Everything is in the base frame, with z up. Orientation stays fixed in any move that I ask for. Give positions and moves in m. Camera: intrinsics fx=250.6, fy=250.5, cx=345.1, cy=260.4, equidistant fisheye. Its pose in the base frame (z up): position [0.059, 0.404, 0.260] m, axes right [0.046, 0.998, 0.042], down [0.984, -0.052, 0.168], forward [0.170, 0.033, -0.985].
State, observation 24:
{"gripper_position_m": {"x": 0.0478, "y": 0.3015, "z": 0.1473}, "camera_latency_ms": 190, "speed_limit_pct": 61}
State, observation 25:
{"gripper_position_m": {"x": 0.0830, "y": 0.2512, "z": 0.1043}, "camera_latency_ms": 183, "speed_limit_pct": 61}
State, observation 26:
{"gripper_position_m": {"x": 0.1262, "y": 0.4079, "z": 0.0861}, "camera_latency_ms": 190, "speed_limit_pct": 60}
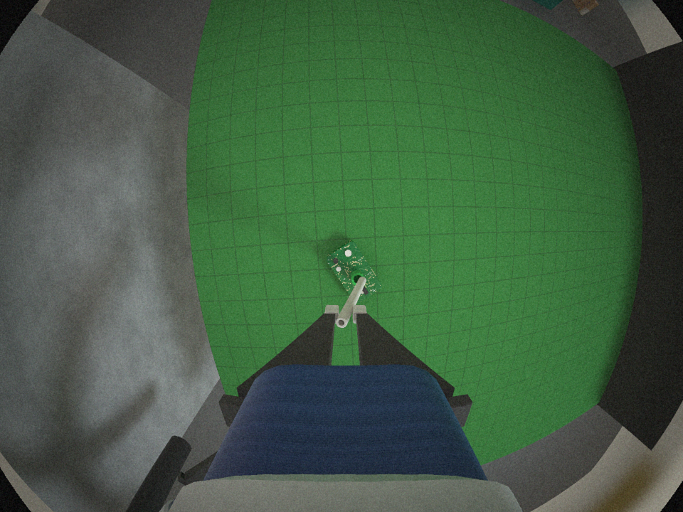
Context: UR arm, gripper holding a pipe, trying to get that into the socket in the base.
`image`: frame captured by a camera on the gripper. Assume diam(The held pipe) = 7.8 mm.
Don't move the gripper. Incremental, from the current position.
{"x": 0.0000, "y": 0.0000, "z": 0.0000}
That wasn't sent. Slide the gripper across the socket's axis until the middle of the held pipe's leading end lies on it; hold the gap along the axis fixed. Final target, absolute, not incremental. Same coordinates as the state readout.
{"x": 0.1257, "y": 0.4036, "z": 0.0861}
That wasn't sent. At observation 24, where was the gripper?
{"x": 0.0478, "y": 0.3015, "z": 0.1473}
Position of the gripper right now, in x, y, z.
{"x": 0.1262, "y": 0.4079, "z": 0.0861}
